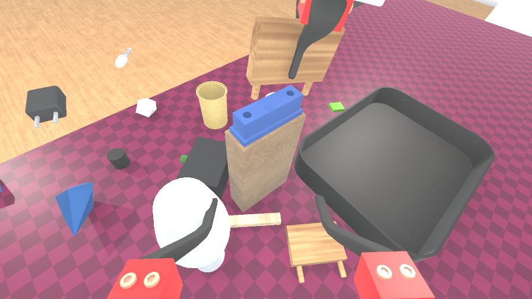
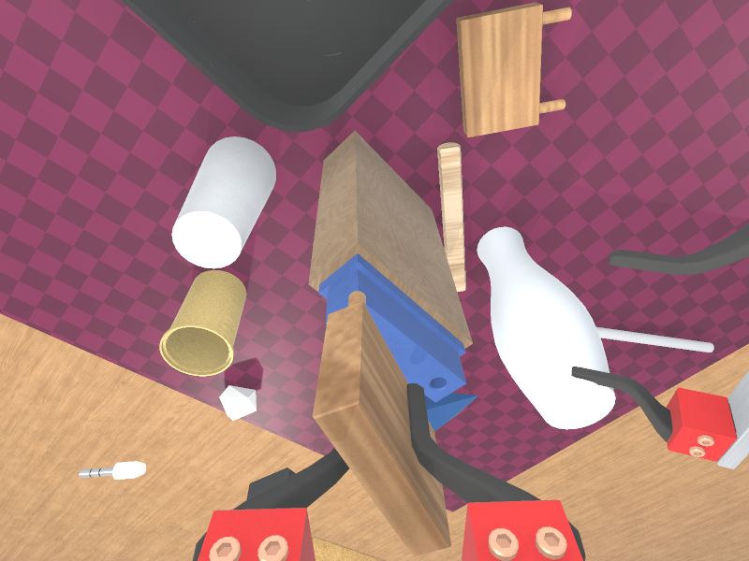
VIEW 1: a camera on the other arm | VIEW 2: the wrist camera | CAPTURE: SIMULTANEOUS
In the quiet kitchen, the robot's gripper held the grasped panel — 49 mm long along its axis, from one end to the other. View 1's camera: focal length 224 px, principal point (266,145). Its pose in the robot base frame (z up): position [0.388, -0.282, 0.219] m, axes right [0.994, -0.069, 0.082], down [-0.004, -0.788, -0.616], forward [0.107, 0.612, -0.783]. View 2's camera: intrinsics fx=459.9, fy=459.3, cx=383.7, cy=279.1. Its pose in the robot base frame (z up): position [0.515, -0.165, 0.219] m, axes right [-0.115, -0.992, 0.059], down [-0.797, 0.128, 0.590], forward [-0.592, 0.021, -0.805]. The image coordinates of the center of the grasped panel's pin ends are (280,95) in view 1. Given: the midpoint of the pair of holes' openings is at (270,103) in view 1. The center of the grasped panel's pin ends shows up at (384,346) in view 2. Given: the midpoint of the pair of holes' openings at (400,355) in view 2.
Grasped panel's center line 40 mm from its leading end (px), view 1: (297,39)
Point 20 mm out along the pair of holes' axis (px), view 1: (273,78)
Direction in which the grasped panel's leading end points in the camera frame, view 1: [-0.20, 0.63, 0.75]
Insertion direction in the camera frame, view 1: [-0.08, 0.62, 0.78]
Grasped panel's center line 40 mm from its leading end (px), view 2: (388,454)
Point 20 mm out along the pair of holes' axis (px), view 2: (407,406)
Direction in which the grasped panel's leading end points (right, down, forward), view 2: [-0.02, -0.49, 0.87]
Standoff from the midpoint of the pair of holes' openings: 2.7 mm
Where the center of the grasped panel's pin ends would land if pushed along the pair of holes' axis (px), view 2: (384,340)
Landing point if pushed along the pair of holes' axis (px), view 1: (280,99)
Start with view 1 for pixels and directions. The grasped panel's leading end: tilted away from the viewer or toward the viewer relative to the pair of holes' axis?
Toward
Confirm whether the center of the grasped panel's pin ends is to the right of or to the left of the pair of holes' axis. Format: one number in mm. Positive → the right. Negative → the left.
+6.6
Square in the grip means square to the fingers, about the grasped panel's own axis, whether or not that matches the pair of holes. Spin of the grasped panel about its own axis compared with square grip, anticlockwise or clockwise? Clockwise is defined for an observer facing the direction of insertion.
Anticlockwise
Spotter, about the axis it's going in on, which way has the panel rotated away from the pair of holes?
Clockwise
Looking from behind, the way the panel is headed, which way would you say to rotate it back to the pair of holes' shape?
Counterclockwise.
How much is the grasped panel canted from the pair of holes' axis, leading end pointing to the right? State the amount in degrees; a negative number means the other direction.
-6
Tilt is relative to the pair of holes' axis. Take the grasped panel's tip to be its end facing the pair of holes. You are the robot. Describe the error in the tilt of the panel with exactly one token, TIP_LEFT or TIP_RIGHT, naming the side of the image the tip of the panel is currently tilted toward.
TIP_LEFT
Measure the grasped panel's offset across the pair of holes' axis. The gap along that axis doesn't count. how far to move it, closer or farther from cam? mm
closer, 5.8 mm
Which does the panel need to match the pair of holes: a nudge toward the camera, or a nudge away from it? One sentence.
It needs a nudge toward the camera.
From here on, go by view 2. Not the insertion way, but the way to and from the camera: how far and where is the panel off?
7.4 mm too close to the camera
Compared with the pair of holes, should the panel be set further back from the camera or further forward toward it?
Further back
